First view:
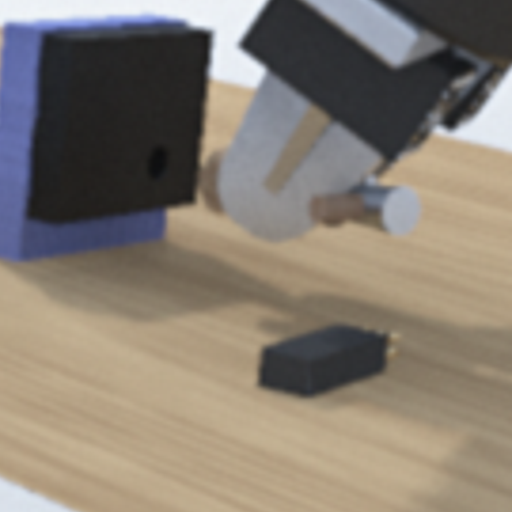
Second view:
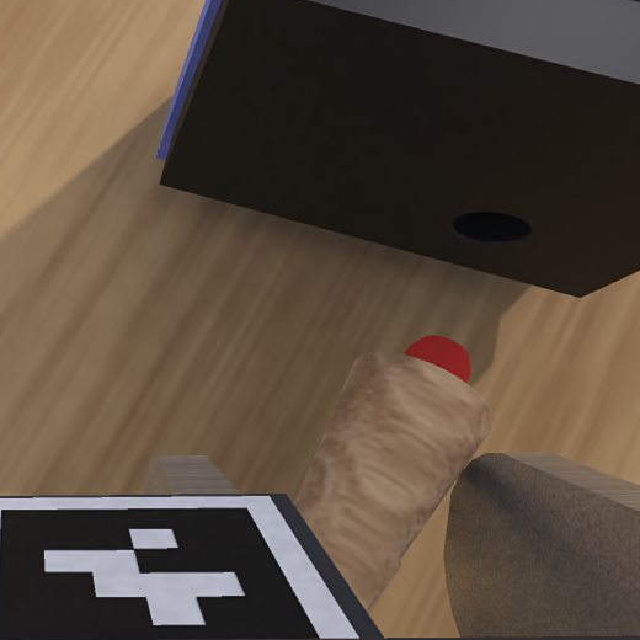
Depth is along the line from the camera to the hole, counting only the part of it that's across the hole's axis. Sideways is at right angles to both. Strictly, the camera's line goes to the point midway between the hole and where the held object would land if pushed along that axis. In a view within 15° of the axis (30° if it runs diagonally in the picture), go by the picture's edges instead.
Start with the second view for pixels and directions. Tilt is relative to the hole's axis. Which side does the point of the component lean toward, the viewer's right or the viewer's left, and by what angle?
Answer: The viewer's right, 15°
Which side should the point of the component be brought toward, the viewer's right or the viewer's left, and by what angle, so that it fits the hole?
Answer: The viewer's left, 15°
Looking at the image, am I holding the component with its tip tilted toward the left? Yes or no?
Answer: No
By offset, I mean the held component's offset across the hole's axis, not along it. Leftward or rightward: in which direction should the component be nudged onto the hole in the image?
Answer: Rightward
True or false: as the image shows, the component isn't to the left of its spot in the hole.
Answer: False
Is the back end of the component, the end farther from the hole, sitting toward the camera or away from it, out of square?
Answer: Toward the camera
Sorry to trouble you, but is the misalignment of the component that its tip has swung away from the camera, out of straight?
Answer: Yes
